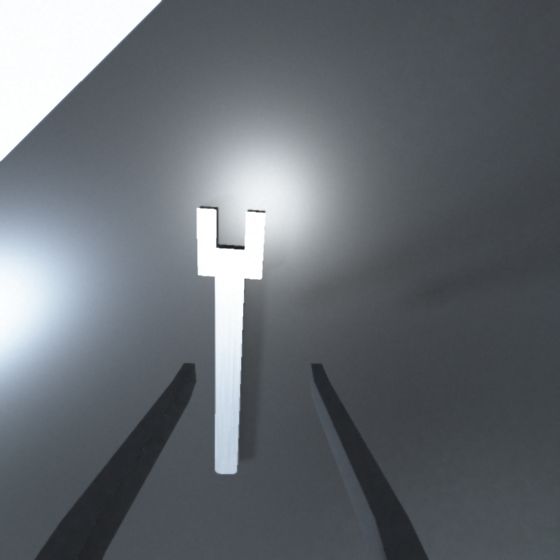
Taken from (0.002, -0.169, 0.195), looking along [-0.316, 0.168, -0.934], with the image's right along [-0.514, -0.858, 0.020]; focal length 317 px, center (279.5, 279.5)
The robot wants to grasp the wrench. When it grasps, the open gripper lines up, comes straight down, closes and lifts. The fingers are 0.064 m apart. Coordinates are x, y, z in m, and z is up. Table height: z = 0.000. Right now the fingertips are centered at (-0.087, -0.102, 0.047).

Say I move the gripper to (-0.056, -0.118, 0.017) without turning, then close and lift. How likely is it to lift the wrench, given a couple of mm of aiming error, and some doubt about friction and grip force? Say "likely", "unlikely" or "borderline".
unlikely

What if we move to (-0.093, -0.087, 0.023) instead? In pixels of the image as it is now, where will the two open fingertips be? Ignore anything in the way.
(191, 365) and (290, 365)

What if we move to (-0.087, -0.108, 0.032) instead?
(209, 352) and (316, 352)

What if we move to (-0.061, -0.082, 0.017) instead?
(156, 325) and (258, 326)

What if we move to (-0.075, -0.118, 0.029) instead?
(212, 325) and (320, 326)

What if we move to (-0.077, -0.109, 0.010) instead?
(208, 320) and (306, 321)

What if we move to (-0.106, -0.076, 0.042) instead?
(181, 406) and (287, 406)

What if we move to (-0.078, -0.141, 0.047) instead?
(246, 327) and (367, 328)
